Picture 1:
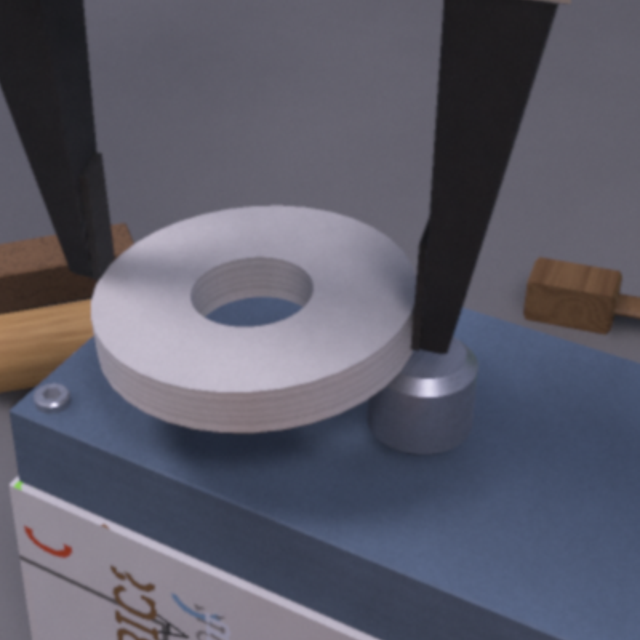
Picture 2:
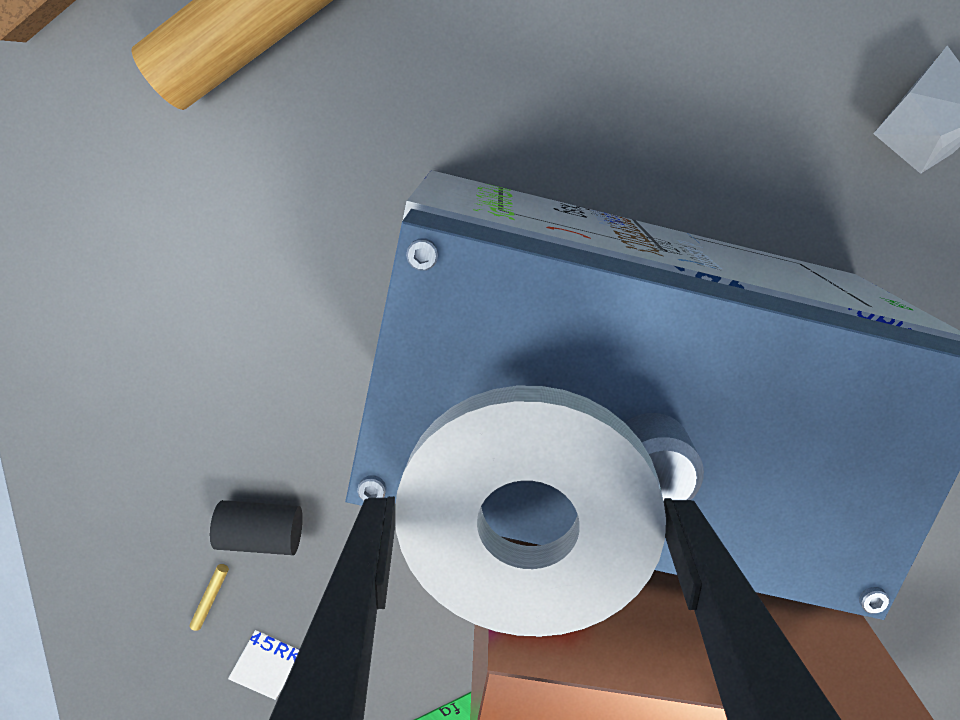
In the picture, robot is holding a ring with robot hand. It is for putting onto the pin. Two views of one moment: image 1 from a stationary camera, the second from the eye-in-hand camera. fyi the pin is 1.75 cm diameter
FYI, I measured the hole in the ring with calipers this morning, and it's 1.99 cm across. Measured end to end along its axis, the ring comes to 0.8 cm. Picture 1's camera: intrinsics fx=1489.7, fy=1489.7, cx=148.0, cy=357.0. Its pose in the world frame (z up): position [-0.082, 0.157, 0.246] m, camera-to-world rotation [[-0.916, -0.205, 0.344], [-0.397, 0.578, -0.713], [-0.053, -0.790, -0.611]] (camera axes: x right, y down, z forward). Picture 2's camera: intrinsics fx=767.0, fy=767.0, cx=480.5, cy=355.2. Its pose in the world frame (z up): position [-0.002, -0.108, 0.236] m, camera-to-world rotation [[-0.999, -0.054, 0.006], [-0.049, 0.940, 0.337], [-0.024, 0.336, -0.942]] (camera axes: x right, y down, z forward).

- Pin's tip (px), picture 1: [424, 353]
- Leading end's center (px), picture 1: [255, 331]
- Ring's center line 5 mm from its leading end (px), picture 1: [253, 306]
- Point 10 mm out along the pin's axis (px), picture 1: [428, 303]
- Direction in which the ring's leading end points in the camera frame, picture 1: [0.12, 0.80, 0.59]
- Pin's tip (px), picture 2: [662, 480]
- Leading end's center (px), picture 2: [529, 504]
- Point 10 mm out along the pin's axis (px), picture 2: [673, 505]
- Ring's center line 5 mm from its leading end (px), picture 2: [528, 517]
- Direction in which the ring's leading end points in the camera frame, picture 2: [0.10, -0.34, 0.94]
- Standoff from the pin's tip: 2.0 mm
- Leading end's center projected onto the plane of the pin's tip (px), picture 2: [529, 499]
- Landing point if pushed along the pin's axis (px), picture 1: [255, 341]
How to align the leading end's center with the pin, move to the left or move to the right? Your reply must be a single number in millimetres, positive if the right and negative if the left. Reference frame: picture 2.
+27.4
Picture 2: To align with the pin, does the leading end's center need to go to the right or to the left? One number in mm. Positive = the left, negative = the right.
-27.4
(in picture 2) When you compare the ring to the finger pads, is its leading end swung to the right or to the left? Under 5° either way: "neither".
Right
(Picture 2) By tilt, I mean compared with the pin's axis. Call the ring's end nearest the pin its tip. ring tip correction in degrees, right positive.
-4
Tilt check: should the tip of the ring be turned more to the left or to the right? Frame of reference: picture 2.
left
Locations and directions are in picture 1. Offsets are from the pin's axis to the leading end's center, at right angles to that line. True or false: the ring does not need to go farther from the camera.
True
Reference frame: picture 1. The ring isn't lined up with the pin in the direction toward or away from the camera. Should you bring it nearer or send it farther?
Nearer
